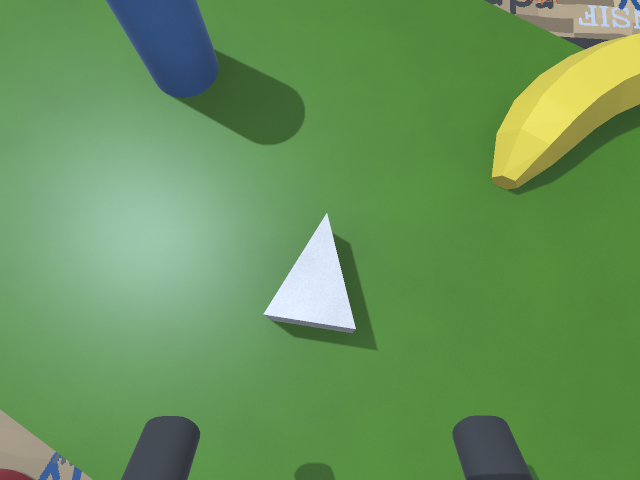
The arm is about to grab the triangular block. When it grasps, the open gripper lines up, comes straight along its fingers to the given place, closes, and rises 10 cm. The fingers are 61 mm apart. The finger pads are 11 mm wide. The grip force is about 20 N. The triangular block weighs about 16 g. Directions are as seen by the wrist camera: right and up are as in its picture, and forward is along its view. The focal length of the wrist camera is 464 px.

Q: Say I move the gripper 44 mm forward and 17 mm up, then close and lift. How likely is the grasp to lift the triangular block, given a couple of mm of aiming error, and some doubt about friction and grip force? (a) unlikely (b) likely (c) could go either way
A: a

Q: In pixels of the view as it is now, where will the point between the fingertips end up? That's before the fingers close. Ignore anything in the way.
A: (324, 327)

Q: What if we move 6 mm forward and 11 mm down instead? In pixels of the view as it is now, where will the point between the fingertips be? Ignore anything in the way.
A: (325, 461)

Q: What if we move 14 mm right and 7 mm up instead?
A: (381, 400)

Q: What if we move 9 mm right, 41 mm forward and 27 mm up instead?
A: (350, 297)

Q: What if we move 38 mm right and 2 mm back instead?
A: (484, 431)
